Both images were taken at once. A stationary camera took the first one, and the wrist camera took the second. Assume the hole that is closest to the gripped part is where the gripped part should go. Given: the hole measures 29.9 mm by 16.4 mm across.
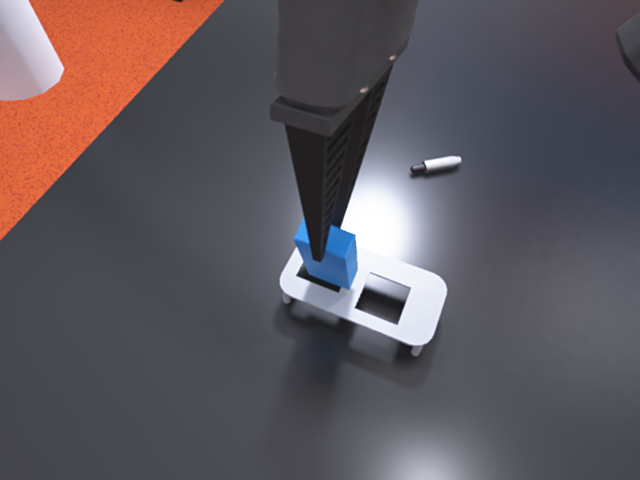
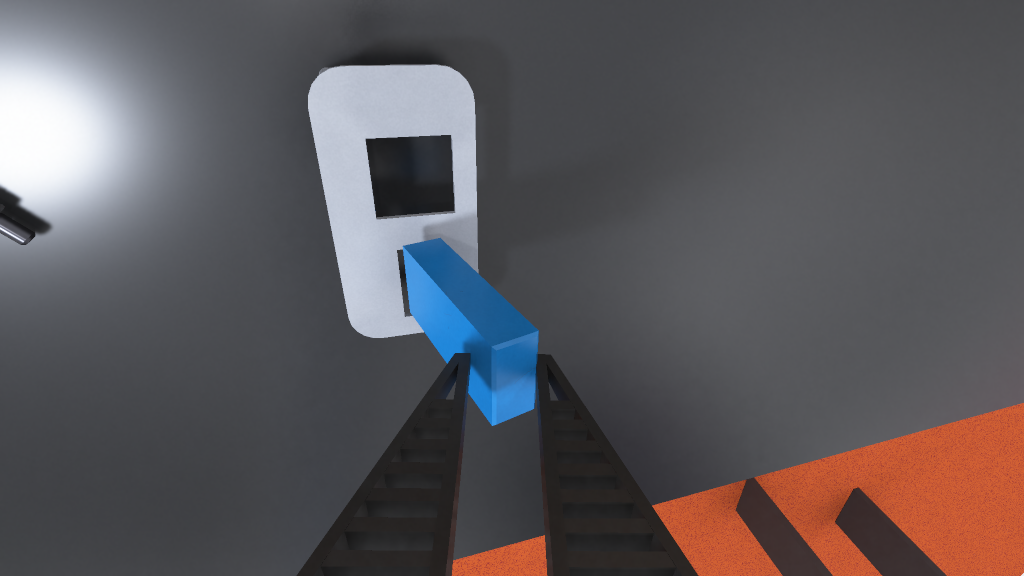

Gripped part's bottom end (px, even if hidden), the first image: x=333, y=272
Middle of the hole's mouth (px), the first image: x=322, y=274
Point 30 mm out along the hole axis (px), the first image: x=322, y=248
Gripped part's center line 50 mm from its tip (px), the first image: x=327, y=247
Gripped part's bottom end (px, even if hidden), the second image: x=423, y=274
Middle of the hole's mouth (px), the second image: x=422, y=282
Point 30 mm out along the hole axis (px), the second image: x=432, y=326
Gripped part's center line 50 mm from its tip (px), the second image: x=487, y=348
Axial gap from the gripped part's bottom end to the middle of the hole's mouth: 8.0 mm
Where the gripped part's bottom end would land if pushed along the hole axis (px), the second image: x=421, y=264
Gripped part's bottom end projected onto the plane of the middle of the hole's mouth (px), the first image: x=333, y=278
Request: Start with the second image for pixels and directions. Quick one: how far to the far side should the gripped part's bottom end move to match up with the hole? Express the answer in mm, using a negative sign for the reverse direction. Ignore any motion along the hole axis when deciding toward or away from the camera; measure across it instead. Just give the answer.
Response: 7.8
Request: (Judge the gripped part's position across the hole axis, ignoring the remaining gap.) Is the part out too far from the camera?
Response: No
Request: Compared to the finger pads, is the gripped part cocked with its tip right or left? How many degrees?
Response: Left, 30°
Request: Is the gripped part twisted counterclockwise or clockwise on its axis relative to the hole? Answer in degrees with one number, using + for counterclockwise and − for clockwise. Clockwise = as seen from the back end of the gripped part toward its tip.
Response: 0
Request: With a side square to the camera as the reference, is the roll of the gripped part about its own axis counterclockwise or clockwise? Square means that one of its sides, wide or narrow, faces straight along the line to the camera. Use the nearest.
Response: Clockwise
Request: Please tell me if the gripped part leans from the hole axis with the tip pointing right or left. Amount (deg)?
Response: Left, 15°
